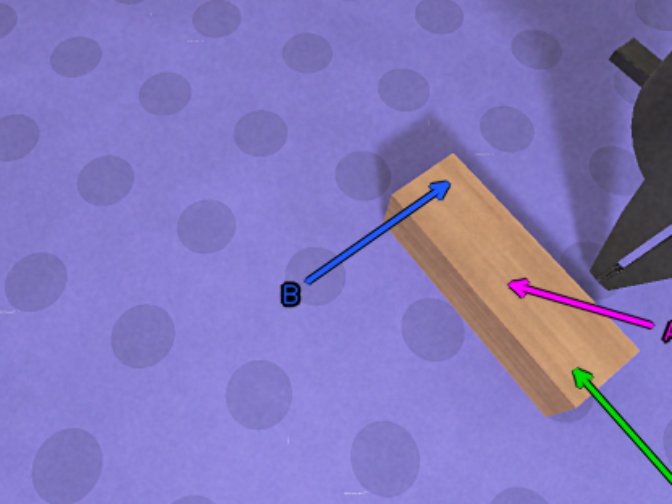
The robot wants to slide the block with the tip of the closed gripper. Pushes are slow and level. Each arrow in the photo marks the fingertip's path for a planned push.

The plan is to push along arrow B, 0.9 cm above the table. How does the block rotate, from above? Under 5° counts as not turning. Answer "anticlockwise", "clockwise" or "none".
clockwise
